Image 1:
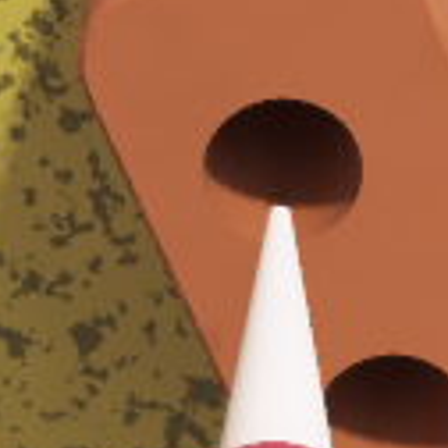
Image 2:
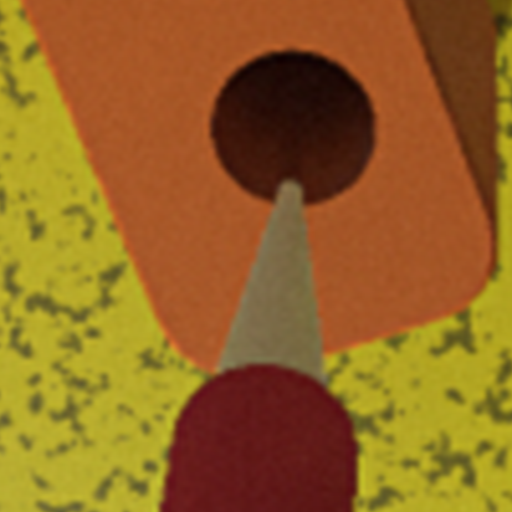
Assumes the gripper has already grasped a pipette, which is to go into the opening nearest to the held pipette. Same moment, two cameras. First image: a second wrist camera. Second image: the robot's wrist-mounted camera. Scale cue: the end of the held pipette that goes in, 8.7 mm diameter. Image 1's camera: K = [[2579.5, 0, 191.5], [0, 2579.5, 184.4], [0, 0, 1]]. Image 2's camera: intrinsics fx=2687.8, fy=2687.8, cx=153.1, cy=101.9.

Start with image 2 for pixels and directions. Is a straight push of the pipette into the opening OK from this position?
Yes. It's lined up and straight, so guide it straight in.
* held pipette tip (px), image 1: x=279, y=215
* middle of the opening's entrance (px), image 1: x=282, y=172
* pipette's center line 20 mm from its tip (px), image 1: x=277, y=336
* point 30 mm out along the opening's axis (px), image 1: x=292, y=346
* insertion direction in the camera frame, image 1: [0.01, -0.43, 0.90]
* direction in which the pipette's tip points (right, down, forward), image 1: [0.04, -0.43, 0.90]
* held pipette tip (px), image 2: x=290, y=192
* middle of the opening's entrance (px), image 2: x=293, y=129
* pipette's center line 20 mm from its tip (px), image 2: x=280, y=294
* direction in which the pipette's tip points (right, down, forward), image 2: [0.08, -0.32, 0.94]
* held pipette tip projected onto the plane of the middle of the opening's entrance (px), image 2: x=299, y=144
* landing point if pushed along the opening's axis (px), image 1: x=276, y=157
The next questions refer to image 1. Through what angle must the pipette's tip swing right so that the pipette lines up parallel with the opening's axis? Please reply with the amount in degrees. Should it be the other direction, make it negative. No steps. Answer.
-2
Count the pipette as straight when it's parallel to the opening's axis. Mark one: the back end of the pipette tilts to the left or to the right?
left
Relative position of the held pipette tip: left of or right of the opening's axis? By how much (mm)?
0.4 mm left
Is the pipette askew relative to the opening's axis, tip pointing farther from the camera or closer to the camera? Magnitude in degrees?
0°
